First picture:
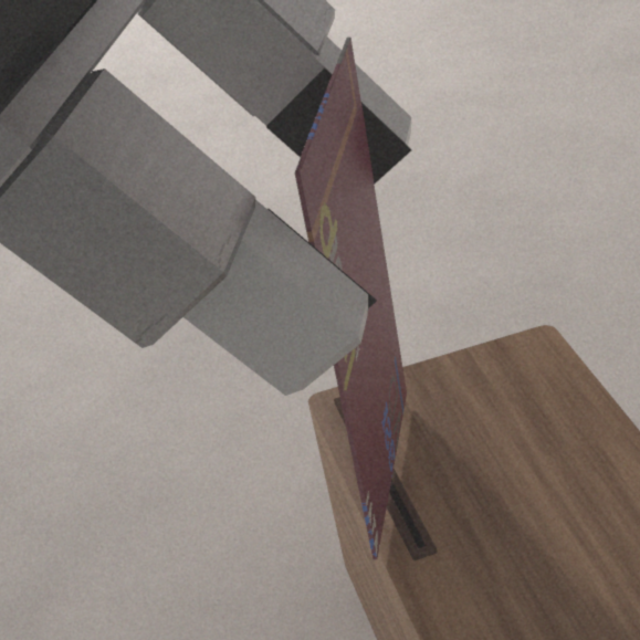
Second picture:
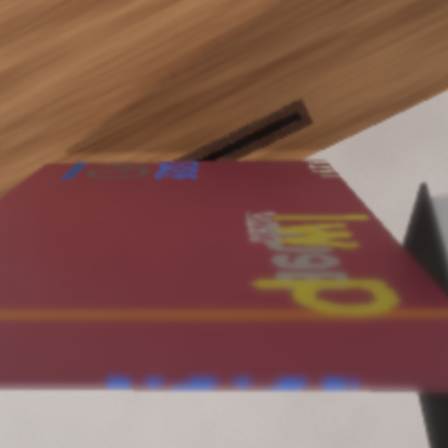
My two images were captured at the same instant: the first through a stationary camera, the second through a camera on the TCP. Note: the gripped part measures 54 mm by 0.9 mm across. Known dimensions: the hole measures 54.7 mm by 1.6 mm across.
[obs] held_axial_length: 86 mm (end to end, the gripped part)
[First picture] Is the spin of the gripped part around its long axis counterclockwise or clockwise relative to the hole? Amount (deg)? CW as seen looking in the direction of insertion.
Clockwise, 25°

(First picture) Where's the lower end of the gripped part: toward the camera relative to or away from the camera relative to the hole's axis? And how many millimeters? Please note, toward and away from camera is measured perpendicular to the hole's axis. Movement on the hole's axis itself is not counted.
Toward, 3.1 mm

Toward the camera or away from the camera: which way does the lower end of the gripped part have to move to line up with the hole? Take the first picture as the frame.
Away

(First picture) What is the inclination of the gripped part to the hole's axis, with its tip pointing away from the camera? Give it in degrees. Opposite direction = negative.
0

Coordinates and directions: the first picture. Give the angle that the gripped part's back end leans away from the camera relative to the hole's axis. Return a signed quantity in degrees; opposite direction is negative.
0
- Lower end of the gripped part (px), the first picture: [391, 470]
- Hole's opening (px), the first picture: [380, 467]
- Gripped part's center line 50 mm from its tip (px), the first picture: [356, 275]
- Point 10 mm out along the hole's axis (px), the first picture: [374, 432]
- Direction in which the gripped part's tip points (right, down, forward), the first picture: [0.08, 0.77, 0.64]
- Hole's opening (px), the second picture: [172, 176]
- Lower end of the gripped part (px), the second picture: [184, 163]
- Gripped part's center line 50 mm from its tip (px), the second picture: [166, 238]
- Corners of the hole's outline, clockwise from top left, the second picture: [51, 231], [294, 113], [298, 120], [54, 238]
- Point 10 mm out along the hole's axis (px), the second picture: [169, 188]
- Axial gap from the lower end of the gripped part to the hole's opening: 1.1 mm
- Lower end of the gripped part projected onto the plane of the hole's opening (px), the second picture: [185, 162]
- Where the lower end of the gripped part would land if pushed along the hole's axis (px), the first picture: [392, 474]
